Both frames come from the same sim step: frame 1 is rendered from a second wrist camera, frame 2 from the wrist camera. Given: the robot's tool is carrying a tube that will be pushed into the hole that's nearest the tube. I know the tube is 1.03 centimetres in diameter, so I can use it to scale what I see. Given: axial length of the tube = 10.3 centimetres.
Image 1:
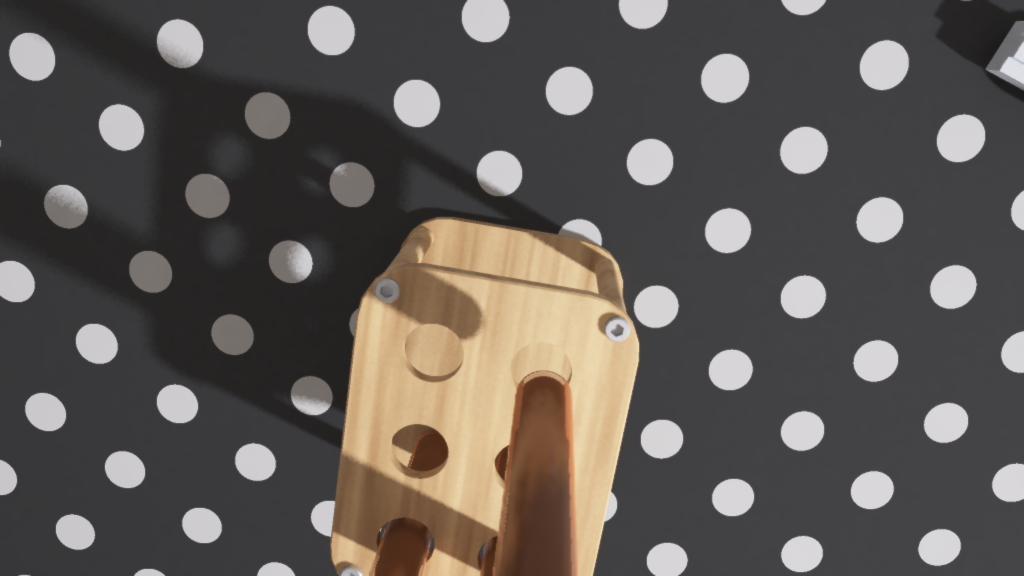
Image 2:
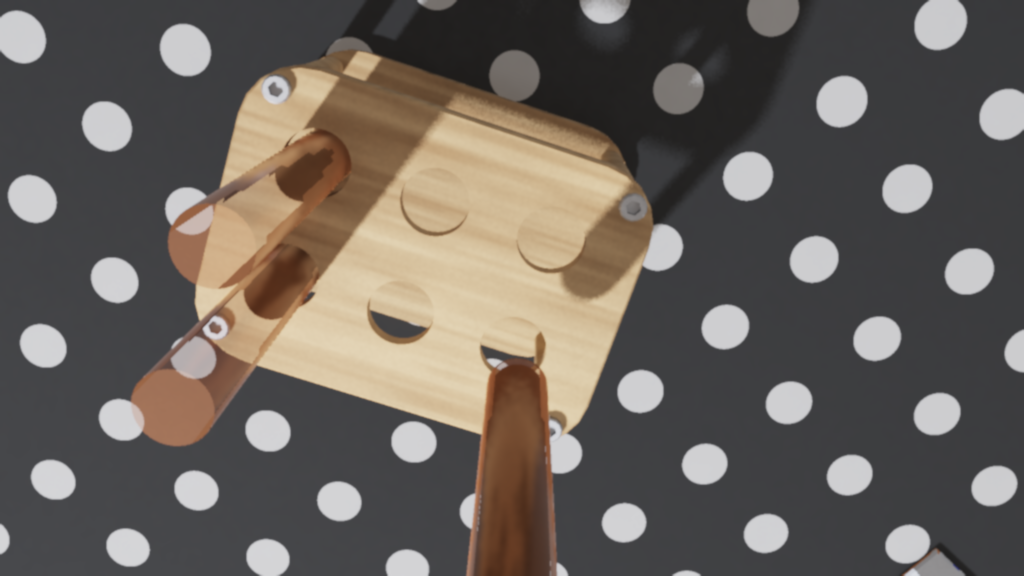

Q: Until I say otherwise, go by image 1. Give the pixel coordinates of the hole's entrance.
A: [540, 371]

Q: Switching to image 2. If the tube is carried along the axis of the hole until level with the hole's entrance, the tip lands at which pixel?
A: [518, 353]

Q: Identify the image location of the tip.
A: [517, 384]

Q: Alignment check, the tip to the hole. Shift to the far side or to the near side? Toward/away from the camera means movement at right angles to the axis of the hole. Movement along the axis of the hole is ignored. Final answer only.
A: Near side

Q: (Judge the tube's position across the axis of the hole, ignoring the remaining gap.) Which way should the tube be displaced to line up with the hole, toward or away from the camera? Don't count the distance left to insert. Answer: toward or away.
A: toward

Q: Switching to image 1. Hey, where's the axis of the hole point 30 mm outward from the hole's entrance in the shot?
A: [537, 437]

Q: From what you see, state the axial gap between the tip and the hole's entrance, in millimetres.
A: 14.5 mm

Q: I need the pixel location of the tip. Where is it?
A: [543, 394]

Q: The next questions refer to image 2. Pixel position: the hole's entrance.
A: [512, 348]

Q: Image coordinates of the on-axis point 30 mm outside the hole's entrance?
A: [510, 418]

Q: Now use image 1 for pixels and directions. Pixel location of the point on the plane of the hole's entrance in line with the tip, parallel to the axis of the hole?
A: [545, 366]

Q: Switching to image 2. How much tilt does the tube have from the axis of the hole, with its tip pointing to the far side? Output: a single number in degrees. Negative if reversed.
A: 0

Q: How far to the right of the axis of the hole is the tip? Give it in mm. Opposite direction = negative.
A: 1.0

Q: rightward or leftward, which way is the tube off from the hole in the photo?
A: rightward

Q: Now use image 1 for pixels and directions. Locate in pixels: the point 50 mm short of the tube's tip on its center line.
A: [537, 546]
